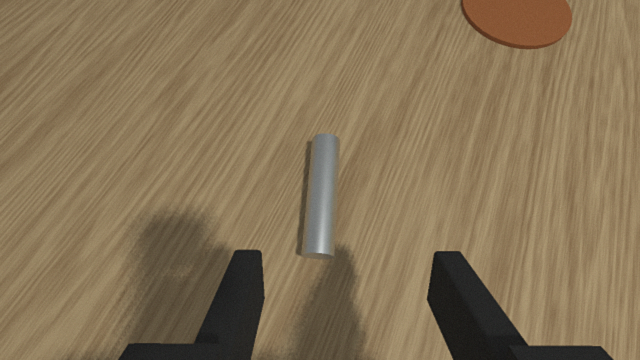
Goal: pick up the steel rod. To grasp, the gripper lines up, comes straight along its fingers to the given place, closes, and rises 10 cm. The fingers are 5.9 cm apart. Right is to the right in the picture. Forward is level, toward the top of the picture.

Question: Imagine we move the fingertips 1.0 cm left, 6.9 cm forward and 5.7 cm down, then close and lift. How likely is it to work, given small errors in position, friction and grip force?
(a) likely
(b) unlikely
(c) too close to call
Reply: b
